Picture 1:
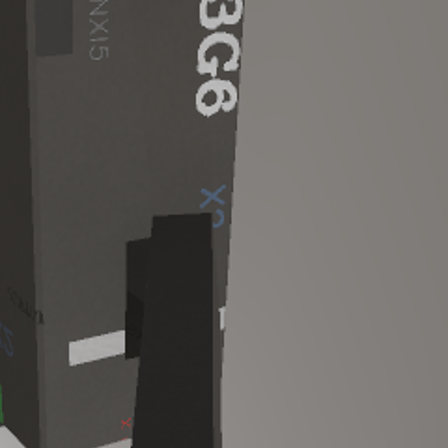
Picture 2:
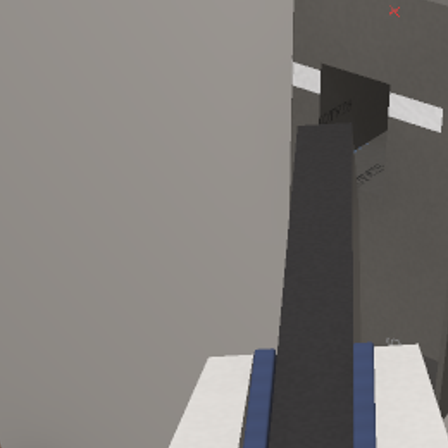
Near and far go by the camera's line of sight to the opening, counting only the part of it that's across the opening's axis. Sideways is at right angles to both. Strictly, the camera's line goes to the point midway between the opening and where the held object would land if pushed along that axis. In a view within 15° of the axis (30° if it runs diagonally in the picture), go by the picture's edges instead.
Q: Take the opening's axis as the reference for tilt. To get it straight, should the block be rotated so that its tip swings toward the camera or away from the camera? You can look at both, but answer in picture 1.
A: Toward the camera
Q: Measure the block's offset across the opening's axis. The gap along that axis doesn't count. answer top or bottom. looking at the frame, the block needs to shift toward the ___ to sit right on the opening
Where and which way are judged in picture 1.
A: bottom
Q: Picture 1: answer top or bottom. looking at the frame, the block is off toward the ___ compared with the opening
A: top
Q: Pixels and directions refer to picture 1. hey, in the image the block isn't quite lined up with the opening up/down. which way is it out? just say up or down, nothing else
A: up
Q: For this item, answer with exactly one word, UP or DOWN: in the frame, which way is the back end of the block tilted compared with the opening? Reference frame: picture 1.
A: DOWN
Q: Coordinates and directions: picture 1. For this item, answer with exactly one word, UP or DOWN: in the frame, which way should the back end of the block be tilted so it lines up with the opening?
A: UP
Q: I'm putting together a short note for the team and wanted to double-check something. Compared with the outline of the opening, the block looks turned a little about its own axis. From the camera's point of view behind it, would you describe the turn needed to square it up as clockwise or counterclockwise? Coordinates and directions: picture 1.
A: Clockwise
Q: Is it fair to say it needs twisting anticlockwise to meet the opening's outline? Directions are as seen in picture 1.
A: No
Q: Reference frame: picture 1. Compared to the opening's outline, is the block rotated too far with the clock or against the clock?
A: against
